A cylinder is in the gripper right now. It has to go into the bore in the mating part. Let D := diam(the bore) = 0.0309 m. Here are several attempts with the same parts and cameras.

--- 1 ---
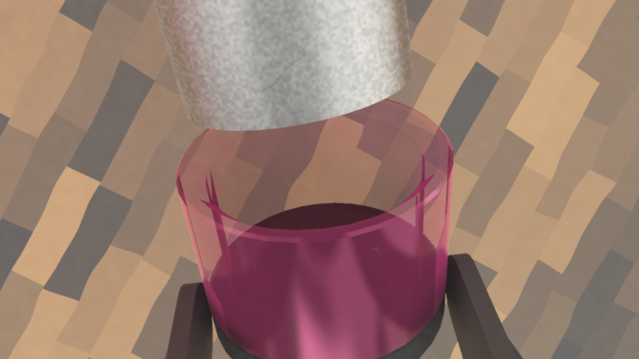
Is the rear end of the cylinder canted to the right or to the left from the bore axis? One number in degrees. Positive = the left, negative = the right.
5
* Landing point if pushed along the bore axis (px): (304, 143)

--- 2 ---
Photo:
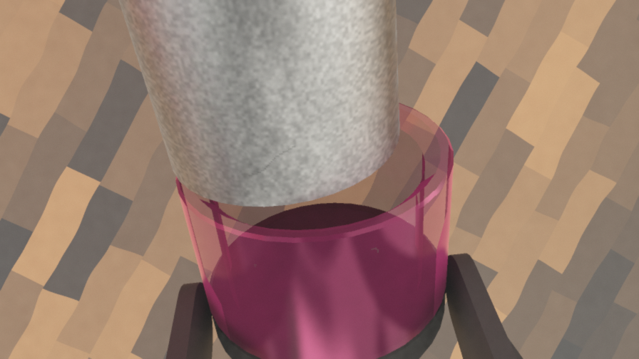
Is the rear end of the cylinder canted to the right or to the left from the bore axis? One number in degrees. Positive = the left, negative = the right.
2
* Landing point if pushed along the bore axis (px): (287, 158)

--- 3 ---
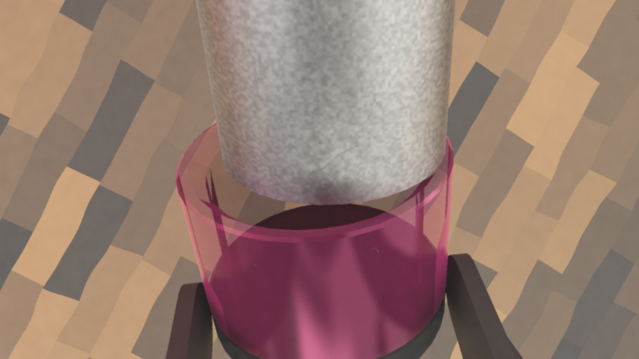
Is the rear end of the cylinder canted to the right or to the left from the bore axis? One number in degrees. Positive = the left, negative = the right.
-1
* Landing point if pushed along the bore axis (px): (333, 149)

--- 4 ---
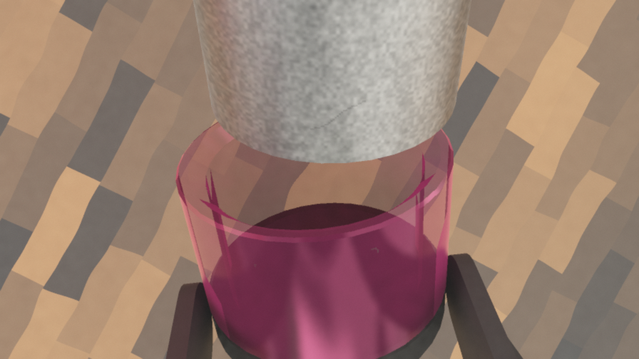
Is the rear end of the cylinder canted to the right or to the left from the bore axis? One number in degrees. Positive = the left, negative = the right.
-3
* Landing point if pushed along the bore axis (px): (337, 156)

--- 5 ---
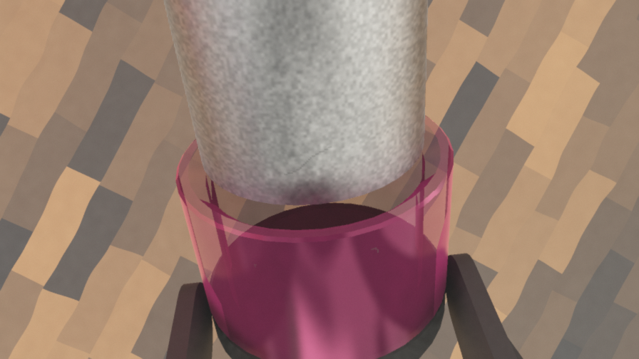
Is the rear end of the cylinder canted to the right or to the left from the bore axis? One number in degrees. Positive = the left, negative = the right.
0
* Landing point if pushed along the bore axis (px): (313, 150)

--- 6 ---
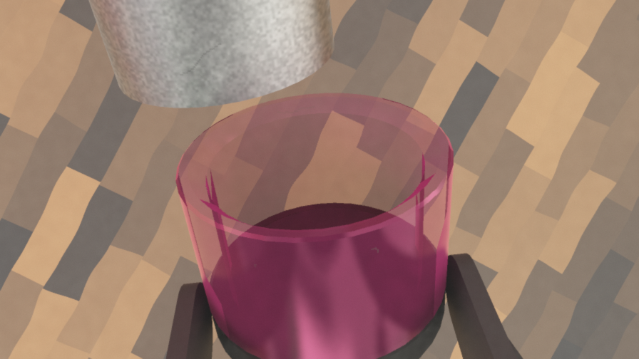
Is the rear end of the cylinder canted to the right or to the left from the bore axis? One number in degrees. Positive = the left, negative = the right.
2
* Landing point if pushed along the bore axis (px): (240, 128)

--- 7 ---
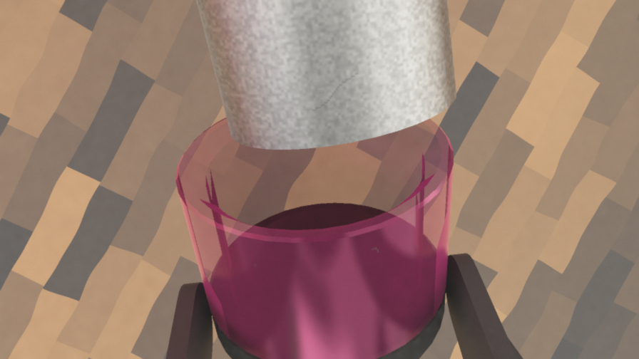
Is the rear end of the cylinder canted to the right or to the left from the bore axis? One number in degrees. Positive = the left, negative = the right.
6
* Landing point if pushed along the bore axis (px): (343, 144)

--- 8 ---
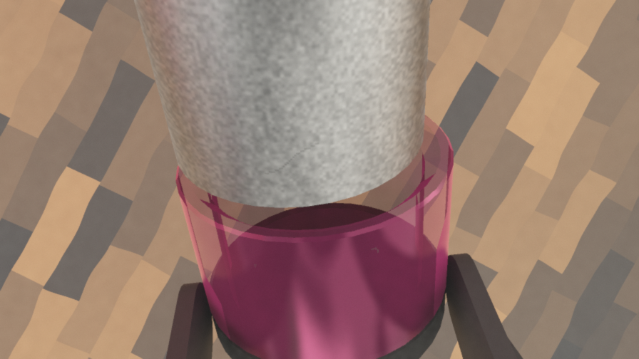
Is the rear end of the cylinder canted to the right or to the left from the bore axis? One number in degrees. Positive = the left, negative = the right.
-1
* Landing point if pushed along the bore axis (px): (304, 175)
